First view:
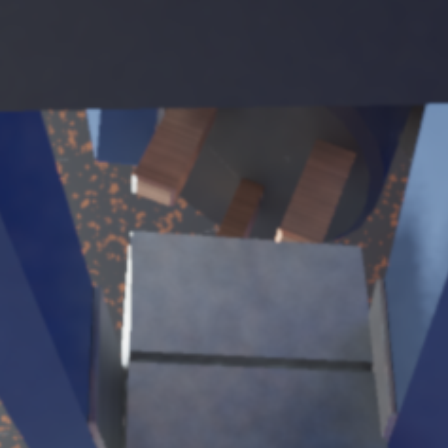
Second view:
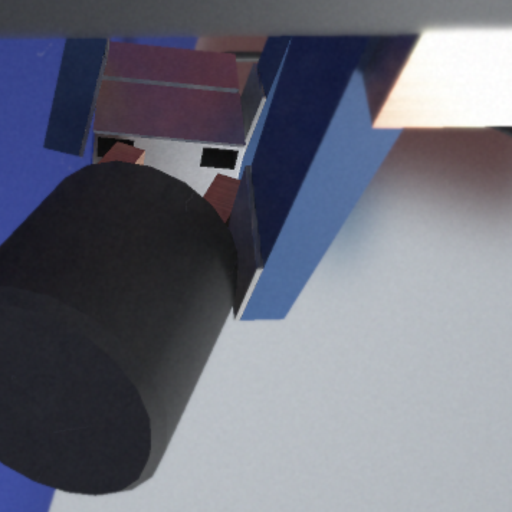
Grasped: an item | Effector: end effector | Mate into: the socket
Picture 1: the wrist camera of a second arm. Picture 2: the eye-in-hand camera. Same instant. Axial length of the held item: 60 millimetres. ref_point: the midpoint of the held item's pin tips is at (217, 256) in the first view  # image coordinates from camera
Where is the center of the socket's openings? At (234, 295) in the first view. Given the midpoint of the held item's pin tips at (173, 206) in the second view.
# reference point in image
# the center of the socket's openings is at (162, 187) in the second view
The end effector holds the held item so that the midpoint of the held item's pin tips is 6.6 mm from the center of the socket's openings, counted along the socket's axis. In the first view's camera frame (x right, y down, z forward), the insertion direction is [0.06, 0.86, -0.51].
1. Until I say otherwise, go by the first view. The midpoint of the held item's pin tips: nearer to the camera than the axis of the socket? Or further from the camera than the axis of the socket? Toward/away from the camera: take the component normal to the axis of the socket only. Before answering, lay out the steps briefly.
The first view: leading end at (217, 256), socket at (234, 295)
The second view: leading end at (173, 206), socket at (162, 187)
Let g be the gap along the axis, d the offset away from the first view's camera, and s the offset to the right in the first view
s ≈ -2.4 mm
In the first view it looks 6.0 mm out along the axis: 0.8 g - 0.6 d - 0.01 s = 6.0
In the second view it looks 3.9 mm out along the axis: 0.65 g + 0.74 d - 0.2 s = 3.9
Solving: g = 6.6 mm, d = -1.2 mm
Final answer: Nearer
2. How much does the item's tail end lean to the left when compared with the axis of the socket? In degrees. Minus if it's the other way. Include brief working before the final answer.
Leading end at (217, 256)
30 mm back along its center line: (279, 116)
If it were straight, that would be at (212, 116)
The difference has a component of 66.8 px to the right
At about 6.01 px/mm, that's 66.8 / 6.01 = 11.1 mm
Its tail end leans asin(11.1 / 30) = 22° that way, so its leading end points to the left
Final answer: -22
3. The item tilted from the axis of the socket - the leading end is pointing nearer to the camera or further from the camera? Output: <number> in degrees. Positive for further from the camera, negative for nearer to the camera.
3
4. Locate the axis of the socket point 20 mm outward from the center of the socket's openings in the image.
(230, 195)
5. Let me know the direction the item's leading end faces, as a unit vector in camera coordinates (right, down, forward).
[-0.32, 0.84, -0.44]
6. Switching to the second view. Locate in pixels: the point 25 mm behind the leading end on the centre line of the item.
(128, 273)
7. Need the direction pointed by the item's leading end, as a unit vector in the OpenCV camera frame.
[0.38, -0.54, 0.76]
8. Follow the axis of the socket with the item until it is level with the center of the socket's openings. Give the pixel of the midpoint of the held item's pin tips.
(173, 186)
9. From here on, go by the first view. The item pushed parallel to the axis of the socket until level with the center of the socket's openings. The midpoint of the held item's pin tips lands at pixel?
(218, 291)
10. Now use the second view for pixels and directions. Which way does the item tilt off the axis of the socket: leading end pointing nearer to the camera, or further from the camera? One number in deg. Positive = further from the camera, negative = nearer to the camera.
9
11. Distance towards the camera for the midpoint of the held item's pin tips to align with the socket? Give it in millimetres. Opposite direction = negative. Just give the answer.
-0.5
